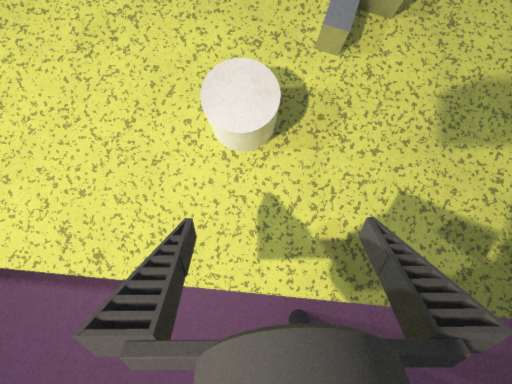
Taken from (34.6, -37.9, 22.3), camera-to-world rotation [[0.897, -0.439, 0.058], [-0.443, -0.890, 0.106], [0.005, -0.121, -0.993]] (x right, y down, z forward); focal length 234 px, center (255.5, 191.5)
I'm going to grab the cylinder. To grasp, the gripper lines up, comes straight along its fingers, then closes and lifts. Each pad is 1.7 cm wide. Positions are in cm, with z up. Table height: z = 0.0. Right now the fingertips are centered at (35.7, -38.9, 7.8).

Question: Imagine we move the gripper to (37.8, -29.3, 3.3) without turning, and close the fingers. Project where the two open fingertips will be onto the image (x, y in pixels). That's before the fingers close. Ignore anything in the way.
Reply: (184, 113) and (304, 113)

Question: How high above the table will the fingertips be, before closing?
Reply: 3.3 cm

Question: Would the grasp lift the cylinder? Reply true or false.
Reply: true
